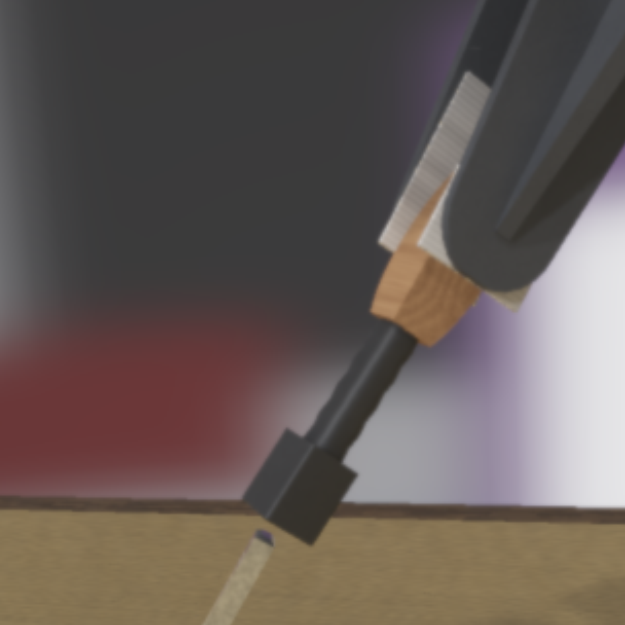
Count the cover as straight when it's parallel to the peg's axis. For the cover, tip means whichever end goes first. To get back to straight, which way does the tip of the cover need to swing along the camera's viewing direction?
Away from the camera

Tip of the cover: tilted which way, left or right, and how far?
3.3° to the left
